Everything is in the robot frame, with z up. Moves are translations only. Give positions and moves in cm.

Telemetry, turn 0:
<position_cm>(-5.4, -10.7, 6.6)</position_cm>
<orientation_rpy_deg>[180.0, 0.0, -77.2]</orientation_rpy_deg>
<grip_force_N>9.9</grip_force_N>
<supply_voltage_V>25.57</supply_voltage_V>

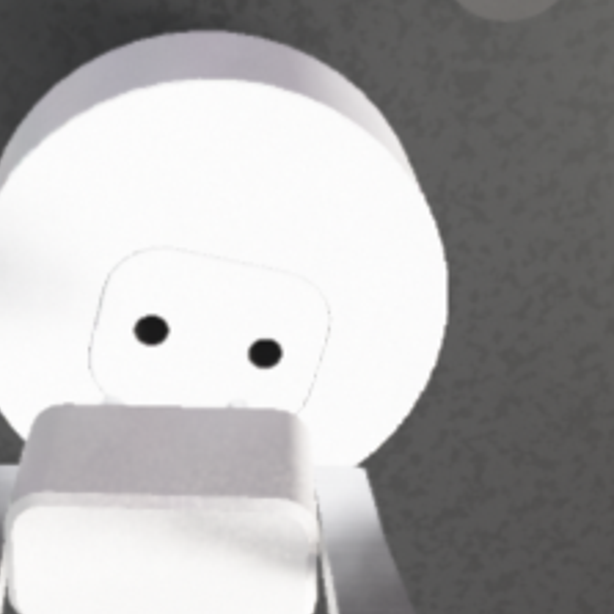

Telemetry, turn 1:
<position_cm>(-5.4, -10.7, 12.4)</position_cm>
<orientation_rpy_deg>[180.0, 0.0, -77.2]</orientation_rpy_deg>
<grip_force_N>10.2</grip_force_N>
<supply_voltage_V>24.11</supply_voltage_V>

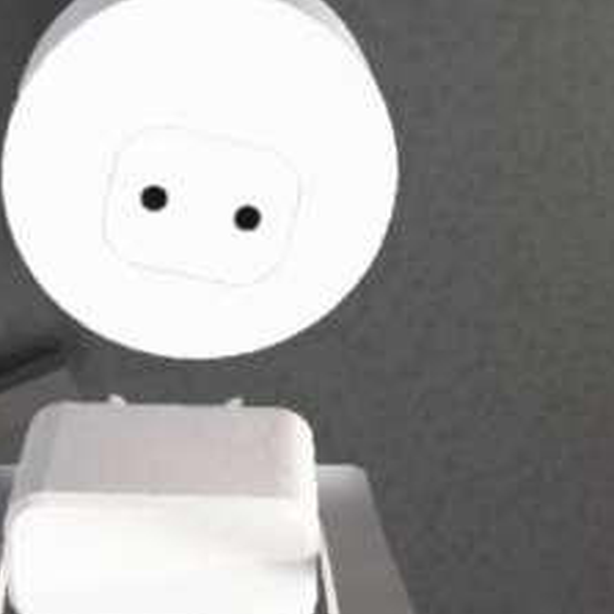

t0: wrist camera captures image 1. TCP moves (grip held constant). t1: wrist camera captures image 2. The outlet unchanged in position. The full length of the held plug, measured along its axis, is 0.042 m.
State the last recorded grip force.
10.2 N
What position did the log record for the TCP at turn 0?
(-5.4, -10.7, 6.6)
